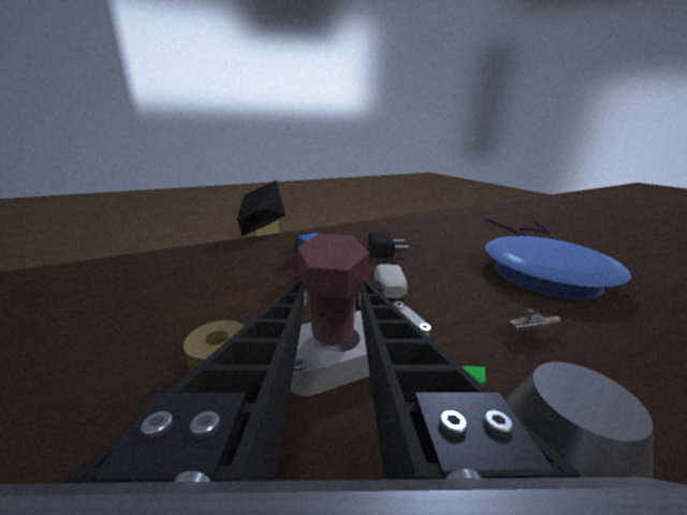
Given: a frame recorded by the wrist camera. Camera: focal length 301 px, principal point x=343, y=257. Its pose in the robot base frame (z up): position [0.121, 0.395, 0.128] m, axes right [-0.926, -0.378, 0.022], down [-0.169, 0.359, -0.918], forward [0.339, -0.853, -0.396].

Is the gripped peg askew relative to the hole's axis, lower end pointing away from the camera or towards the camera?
away
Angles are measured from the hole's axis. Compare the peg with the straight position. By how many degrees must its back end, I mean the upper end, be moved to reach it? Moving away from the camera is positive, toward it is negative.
+11°
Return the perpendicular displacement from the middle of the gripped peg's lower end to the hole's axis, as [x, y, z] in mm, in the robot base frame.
[-3.4, -1.0, 0.0]
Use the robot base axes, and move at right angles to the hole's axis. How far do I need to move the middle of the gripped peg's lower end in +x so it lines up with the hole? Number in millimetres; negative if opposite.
-3.4
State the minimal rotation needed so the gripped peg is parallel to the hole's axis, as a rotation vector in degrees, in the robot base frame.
[10, 4, 0]
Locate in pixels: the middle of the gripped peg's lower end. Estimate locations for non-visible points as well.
x=332, y=331
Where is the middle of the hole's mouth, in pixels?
x=338, y=337
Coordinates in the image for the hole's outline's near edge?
x=338, y=352
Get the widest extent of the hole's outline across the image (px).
42
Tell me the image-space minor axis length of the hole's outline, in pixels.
27
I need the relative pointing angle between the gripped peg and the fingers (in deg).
73
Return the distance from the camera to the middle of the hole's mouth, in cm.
18.0 cm
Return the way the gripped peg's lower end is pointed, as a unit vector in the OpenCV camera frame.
[-0.02, 0.83, 0.56]
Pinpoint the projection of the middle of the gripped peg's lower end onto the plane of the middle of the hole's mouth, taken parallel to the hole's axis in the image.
x=332, y=337
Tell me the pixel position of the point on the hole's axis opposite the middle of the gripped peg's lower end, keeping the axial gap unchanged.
x=339, y=331
